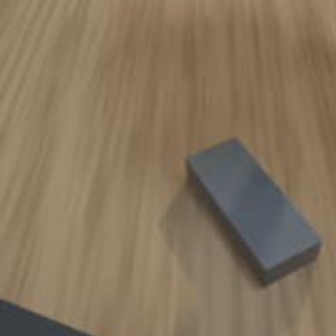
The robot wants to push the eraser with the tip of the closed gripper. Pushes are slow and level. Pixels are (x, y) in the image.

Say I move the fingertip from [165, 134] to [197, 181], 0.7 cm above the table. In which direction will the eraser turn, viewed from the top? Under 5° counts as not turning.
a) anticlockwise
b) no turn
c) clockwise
a
